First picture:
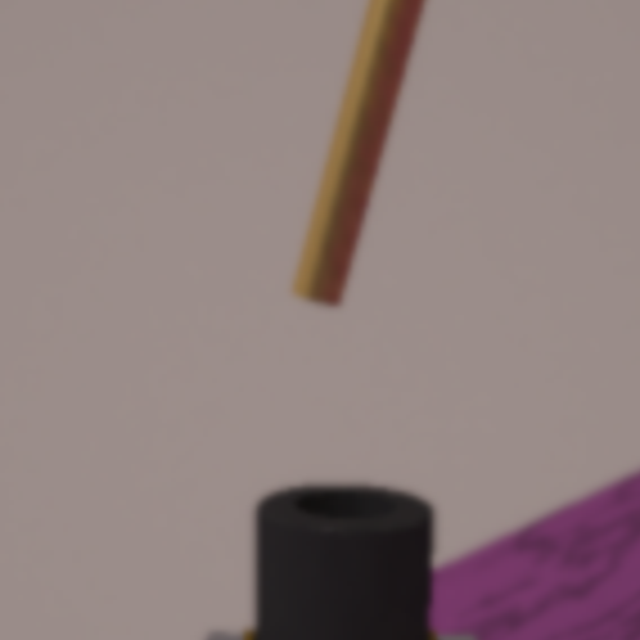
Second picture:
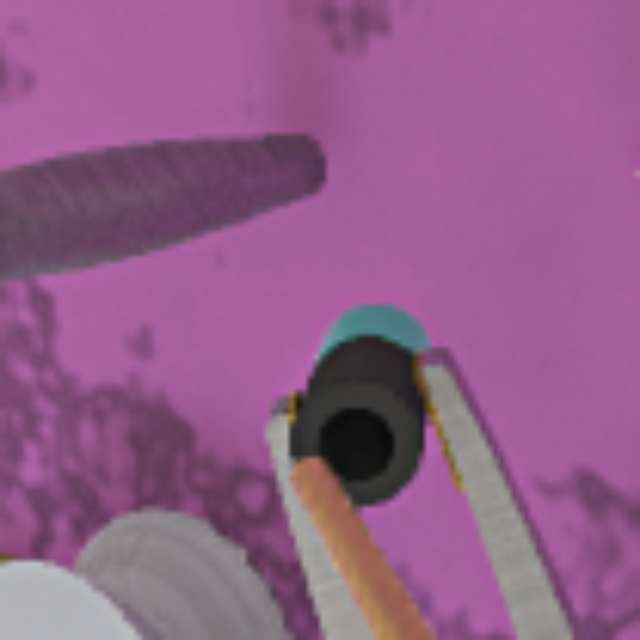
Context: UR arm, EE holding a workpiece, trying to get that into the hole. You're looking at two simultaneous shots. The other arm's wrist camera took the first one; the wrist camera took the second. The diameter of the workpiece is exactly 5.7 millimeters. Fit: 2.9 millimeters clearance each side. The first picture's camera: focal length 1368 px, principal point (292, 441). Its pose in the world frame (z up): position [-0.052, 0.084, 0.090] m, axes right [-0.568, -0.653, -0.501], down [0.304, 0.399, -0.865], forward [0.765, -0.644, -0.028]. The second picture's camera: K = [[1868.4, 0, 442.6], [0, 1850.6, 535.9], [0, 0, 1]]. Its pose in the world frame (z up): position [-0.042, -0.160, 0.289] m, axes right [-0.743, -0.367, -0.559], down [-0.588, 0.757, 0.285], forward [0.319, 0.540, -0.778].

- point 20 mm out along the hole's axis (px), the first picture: (350, 326)
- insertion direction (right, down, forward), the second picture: [0.02, -0.32, 0.95]
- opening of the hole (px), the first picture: (345, 504)

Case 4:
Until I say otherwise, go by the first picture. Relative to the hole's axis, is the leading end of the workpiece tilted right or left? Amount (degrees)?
14° left
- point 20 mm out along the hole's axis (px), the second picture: (346, 483)
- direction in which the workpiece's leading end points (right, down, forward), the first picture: [-0.25, 0.92, 0.31]
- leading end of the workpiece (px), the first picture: (316, 297)
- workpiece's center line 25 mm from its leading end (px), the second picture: (345, 535)
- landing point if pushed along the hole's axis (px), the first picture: (311, 496)

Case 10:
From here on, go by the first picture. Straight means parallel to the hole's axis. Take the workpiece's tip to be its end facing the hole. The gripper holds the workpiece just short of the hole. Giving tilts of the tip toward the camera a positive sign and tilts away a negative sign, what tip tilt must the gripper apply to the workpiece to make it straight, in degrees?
+6°

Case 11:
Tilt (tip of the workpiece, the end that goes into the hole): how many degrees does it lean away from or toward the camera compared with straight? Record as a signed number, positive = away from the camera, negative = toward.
6°

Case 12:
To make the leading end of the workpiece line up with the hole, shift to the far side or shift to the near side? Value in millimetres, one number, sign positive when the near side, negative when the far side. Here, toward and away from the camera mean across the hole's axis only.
3
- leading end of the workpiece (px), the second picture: (311, 476)
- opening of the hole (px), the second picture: (356, 444)
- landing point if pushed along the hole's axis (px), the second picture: (324, 433)
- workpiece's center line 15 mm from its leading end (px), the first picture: (352, 164)

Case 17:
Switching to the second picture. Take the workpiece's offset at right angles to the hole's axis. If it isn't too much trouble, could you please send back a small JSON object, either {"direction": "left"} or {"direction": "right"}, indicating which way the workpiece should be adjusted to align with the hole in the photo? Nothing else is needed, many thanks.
{"direction": "right"}

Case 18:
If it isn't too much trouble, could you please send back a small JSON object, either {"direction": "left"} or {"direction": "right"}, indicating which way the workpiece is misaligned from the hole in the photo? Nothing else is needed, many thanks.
{"direction": "left"}
